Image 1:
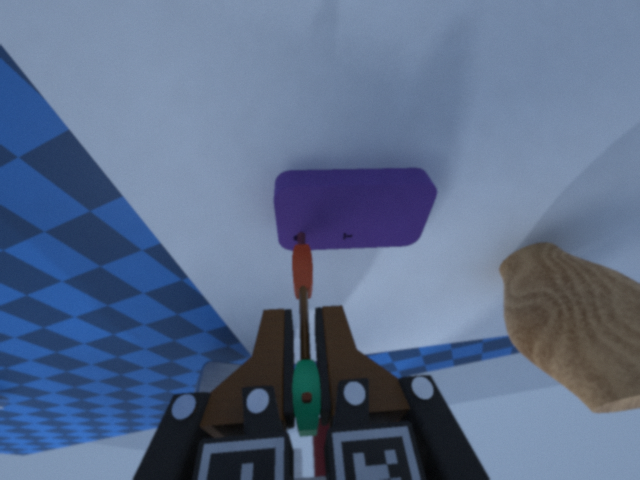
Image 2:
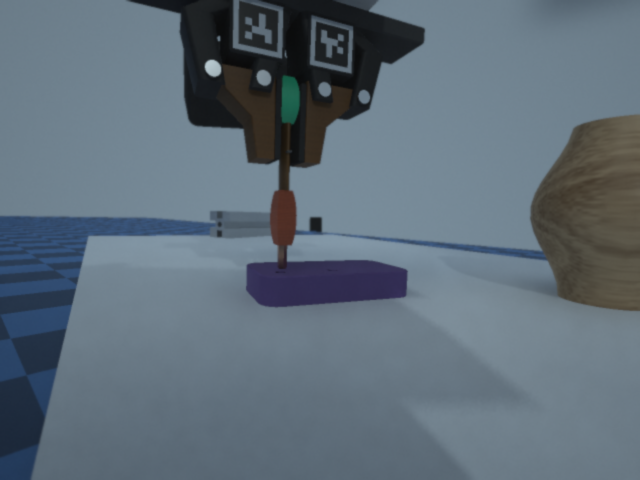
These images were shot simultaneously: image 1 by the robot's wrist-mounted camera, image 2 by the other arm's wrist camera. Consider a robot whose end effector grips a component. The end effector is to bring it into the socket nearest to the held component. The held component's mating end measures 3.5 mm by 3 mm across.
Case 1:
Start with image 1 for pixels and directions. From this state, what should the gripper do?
Shift the component 1.5 mm left and 2.9 mm away from the camera. Then guide it straight in.
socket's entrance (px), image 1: [297, 238]
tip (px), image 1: [301, 234]
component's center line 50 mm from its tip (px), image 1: [305, 363]
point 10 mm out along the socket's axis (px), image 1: [298, 256]
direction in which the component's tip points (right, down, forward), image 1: [-0.07, -0.71, 0.70]
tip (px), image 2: [282, 268]
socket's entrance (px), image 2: [280, 272]
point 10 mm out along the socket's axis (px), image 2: [280, 243]
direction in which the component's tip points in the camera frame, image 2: [-0.03, 1.00, 0.09]
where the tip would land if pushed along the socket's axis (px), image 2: [281, 270]
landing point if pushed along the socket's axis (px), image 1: [301, 232]
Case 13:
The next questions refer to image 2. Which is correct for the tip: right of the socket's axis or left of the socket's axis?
right
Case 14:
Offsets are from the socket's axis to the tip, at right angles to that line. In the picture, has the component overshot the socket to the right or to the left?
It has overshot to the right.
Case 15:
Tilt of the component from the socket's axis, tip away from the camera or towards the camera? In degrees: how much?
away, 0.1°
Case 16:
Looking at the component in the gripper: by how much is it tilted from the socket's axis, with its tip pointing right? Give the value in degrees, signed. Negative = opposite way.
0.2
